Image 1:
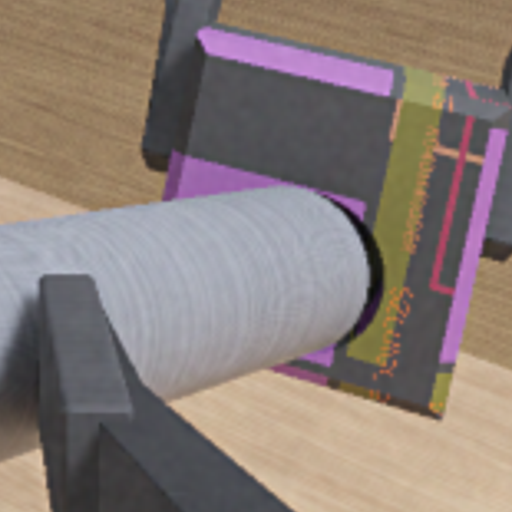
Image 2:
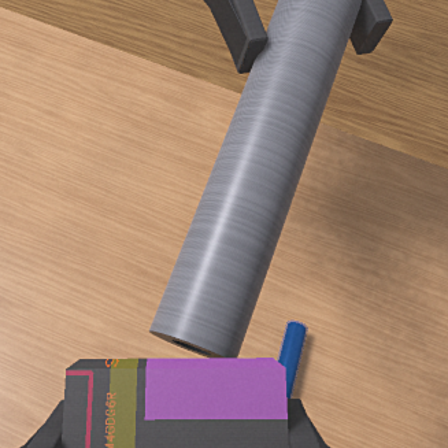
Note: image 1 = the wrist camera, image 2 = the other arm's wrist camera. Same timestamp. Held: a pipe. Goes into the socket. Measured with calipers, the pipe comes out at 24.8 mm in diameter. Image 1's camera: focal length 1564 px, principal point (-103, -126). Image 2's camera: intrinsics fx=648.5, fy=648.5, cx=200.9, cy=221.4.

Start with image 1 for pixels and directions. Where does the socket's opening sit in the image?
(299, 271)
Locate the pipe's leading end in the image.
(288, 268)
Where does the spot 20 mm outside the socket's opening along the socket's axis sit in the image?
(290, 304)
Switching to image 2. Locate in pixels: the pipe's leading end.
(191, 347)
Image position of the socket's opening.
(186, 370)
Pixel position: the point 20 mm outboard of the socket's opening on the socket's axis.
(186, 297)
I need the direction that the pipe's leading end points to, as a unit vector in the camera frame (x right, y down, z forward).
[-0.35, 0.90, -0.27]
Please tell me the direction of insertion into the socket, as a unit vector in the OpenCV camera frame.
[0.00, 0.95, -0.31]
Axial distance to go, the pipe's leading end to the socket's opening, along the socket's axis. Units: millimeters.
6 mm
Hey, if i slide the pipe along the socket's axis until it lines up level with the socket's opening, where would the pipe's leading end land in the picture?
(191, 370)
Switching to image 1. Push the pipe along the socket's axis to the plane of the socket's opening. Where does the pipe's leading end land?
(291, 259)
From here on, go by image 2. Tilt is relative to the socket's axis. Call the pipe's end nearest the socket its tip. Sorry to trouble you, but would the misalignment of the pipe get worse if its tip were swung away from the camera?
Yes
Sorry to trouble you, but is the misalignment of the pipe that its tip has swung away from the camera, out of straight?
Yes
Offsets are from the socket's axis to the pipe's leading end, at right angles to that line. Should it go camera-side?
No.
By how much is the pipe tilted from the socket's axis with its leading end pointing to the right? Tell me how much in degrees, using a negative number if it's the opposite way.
-20.5
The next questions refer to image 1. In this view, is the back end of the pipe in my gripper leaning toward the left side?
Yes
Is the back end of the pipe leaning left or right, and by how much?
Left, 19.9°
